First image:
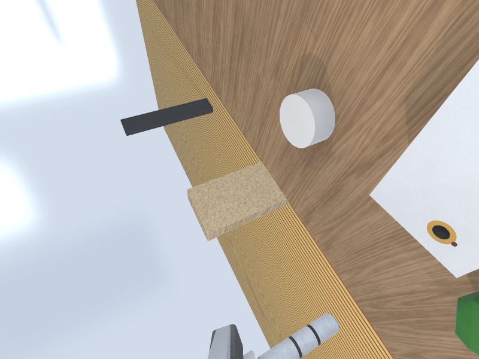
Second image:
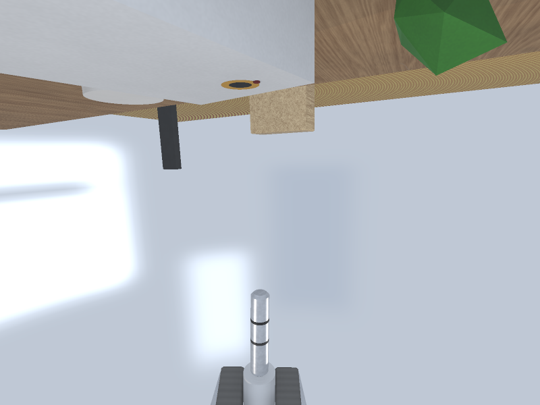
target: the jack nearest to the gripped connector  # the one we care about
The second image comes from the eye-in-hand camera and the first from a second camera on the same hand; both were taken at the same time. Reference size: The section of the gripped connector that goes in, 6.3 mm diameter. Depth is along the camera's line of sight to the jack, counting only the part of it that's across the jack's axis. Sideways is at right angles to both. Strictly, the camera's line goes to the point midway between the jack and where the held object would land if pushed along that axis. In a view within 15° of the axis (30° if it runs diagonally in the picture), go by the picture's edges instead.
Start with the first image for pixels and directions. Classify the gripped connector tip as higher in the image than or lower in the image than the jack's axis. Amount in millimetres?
lower, 3 mm
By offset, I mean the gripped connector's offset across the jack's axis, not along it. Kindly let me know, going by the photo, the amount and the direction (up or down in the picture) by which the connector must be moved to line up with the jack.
Up, 3 mm
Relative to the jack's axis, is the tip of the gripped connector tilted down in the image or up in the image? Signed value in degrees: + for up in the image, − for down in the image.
-1
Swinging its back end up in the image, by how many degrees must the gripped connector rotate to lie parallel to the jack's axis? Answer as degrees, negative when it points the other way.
-1
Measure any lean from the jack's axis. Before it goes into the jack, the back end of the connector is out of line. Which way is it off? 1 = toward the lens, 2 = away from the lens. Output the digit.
1
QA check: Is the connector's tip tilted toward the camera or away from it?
The tip is tilted 2° away from the camera.
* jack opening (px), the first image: [440, 232]
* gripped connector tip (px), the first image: [333, 320]
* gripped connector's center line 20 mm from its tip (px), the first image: [286, 352]
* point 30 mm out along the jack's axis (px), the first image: [396, 263]
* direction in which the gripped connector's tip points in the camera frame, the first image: [0.89, -0.30, 0.35]
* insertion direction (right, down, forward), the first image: [0.88, -0.34, 0.33]
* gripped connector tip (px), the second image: [260, 292]
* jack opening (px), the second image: [240, 85]
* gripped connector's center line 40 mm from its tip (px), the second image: [259, 396]
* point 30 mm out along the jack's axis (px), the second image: [244, 185]
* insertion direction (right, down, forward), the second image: [-0.03, -0.98, -0.17]
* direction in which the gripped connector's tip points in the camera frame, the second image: [0.01, -0.99, -0.16]
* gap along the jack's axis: 66 mm
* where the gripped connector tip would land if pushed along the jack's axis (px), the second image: [252, 83]
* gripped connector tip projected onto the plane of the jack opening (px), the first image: [445, 240]
